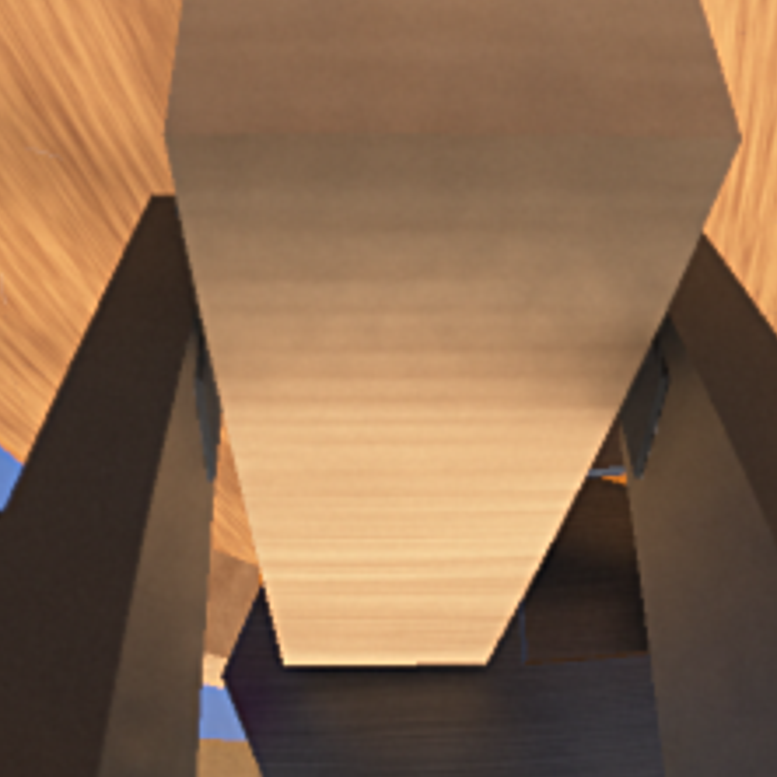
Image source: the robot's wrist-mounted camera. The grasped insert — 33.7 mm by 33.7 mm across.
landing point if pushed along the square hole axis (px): [386, 585]

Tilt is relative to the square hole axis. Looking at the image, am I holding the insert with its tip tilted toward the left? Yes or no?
Yes
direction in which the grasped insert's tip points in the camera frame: [0.00, 0.55, 0.83]

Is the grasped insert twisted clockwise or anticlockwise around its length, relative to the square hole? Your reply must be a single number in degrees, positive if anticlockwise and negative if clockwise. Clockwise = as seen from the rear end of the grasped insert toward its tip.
-0.8

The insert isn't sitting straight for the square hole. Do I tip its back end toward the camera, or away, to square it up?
Toward

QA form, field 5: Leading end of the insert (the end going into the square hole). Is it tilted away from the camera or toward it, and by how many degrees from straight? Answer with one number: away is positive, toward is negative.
-1.5°
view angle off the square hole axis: 19.3 degrees

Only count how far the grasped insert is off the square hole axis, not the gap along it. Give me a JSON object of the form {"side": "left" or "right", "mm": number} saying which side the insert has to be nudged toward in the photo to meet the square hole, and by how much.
{"side": "right", "mm": 40.0}
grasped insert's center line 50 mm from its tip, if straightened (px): [366, 459]
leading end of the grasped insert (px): [384, 569]
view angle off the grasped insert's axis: 17.5 degrees
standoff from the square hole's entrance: 0.0097 m
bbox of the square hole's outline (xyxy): [513, 466, 718, 659]

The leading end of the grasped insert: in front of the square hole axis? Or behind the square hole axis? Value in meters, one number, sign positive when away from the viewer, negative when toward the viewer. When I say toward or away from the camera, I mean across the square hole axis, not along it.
-0.0122
